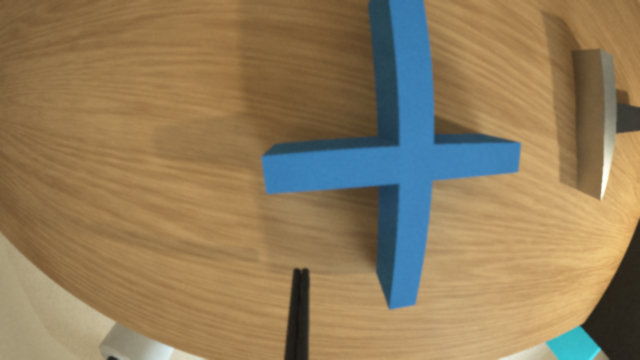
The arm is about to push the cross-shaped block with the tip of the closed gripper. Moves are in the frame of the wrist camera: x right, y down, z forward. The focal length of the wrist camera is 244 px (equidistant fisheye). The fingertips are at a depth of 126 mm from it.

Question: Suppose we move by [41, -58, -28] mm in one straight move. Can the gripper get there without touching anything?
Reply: No

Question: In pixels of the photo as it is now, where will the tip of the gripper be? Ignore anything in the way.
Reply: [394, 163]
